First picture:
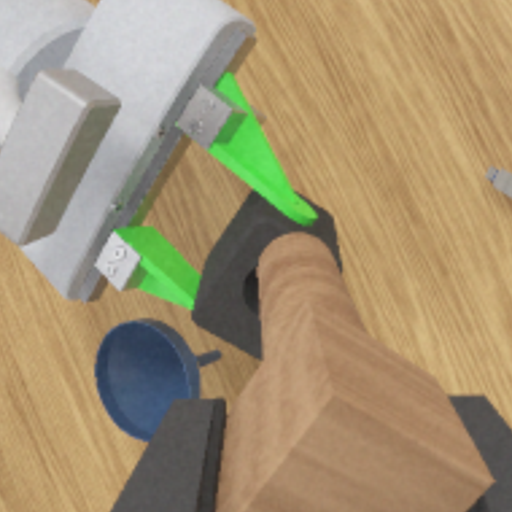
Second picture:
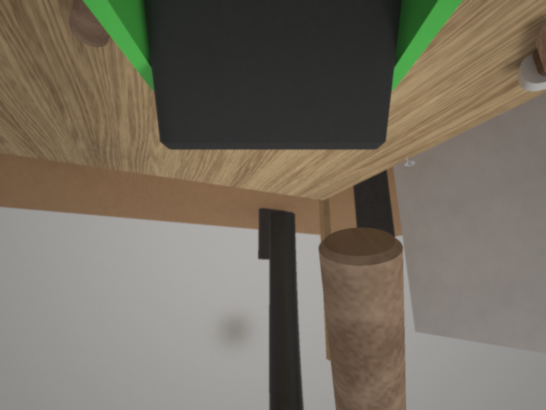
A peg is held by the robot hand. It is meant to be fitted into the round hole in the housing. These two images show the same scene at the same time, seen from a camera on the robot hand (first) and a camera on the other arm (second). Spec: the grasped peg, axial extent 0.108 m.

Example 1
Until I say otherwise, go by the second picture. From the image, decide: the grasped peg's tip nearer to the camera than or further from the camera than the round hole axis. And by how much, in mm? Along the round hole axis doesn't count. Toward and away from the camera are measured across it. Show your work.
The second picture: leading end at x=358, y=240, round hole at x=284, y=143
The first picture: leading end at x=296, y=268, round hole at x=275, y=291
Let g be the gap along the axis, d the offset away from the second picture's camera, and s the offset to the right in the second picture
s ≈ 20.7 mm
In the second picture it looks 25.5 mm out along the axis: 1.0 g - 0.07 d + 0.01 s = 25.5
In the first picture it looks 5.5 mm across the axis (right is positive): 0.93 d + 0.36 s = 5.5
Solving: g = 25.1 mm, d = -2.1 mm
Answer: 2.1 mm nearer
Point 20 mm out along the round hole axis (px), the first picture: x=274, y=321
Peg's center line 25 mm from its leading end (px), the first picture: x=303, y=299
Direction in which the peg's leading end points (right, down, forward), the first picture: [-0.09, -0.47, 0.88]
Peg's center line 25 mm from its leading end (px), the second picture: x=363, y=318
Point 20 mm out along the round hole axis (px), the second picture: x=283, y=215
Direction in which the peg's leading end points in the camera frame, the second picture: [-0.14, -0.95, -0.26]
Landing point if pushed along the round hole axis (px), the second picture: x=367, y=144
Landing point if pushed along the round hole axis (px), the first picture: x=295, y=235
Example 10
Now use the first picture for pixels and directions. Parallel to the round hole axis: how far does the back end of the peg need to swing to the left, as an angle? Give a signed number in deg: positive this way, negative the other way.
3
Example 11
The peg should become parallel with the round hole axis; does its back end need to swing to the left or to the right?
Left
